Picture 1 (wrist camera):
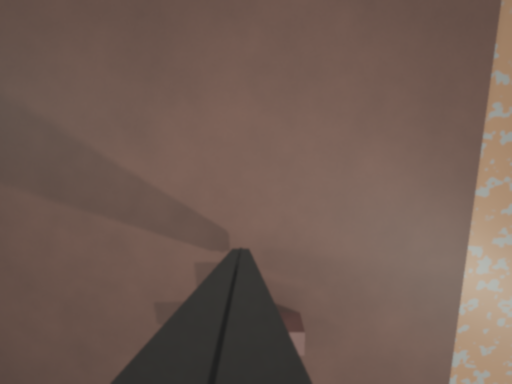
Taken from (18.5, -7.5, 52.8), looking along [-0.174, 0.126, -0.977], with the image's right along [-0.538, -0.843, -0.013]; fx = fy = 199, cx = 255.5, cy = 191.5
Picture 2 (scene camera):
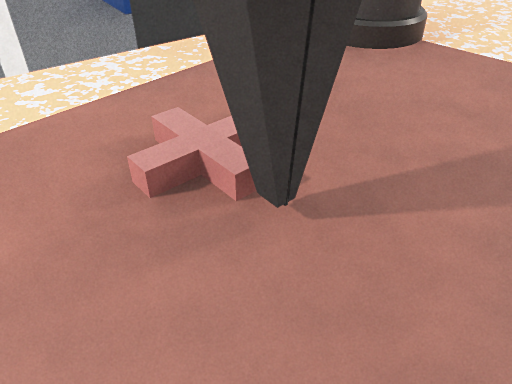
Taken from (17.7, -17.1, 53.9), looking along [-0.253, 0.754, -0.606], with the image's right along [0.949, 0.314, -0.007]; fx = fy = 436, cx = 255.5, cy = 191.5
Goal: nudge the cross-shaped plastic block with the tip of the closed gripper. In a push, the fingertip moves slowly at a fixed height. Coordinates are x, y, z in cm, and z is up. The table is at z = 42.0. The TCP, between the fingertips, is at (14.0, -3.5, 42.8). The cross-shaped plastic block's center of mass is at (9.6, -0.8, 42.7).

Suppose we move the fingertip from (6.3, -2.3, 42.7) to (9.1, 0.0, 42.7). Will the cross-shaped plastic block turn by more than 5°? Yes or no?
Yes
